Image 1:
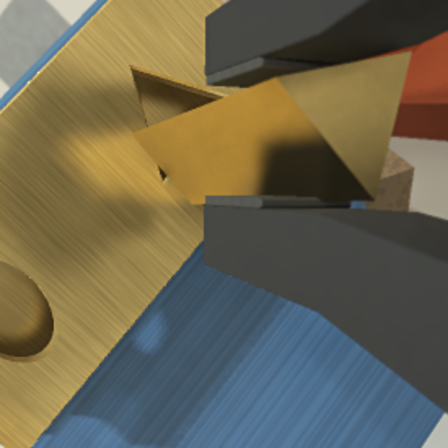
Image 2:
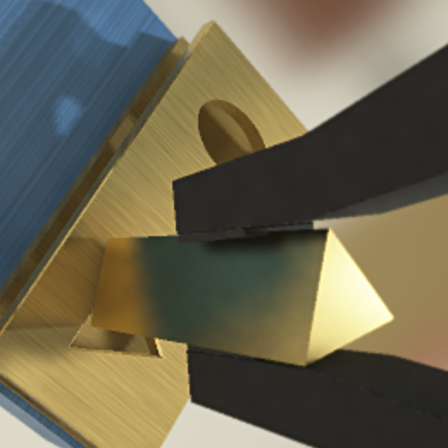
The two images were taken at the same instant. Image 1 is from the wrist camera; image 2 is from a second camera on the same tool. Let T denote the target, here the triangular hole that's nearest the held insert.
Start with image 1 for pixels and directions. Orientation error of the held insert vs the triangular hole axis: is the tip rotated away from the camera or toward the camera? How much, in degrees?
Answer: Away, 1 deg
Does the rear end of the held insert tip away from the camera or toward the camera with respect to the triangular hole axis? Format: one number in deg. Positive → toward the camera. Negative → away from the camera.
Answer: +1
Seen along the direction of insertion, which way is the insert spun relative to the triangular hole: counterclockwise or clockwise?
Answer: It's spun counterclockwise.
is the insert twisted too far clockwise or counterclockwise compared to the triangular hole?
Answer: counterclockwise
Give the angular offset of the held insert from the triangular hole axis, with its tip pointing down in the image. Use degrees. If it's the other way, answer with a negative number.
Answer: +2
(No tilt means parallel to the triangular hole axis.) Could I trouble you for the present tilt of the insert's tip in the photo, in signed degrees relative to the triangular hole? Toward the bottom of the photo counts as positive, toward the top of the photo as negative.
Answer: +2°
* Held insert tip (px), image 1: (180, 151)
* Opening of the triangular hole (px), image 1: (178, 115)
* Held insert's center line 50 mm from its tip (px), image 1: (331, 115)
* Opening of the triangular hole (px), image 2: (121, 320)
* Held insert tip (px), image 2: (119, 287)
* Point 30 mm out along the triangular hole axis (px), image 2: (215, 331)
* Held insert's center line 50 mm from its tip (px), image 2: (315, 302)
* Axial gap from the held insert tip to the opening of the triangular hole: 0.6 mm
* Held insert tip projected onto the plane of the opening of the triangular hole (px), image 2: (117, 287)
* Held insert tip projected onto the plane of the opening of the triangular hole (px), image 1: (179, 151)
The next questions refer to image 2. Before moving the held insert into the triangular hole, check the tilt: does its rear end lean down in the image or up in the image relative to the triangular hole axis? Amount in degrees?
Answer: Down, 1 deg
